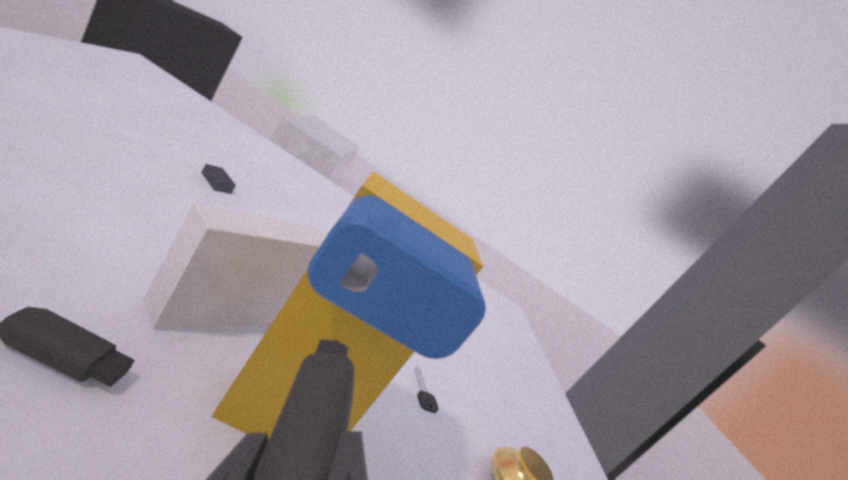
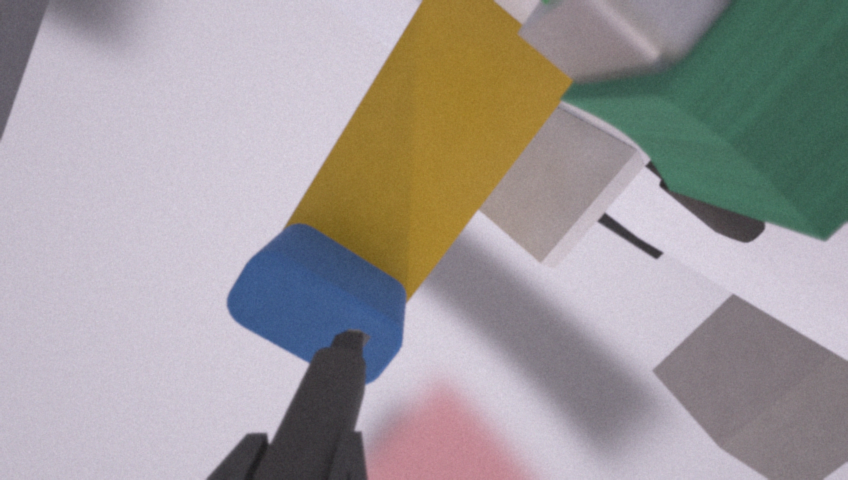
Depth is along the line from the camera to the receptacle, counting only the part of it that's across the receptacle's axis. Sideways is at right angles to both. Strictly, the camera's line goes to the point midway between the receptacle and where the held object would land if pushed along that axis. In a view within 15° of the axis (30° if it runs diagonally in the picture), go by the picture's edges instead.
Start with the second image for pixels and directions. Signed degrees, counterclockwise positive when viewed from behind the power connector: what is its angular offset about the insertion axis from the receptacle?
+30
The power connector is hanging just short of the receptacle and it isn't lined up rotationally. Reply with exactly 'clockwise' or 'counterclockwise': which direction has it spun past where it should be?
counterclockwise
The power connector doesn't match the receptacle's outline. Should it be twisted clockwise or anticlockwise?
clockwise
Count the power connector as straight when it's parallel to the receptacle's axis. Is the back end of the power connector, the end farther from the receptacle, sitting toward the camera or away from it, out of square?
Away from it
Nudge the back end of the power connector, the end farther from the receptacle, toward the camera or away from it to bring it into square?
Toward the camera
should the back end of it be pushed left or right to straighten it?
right
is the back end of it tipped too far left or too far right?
left
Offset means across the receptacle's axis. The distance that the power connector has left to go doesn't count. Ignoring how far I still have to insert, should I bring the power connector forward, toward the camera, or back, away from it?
I should bring it back.
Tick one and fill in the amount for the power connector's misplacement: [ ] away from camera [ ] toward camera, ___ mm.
Toward camera, 16.6 mm
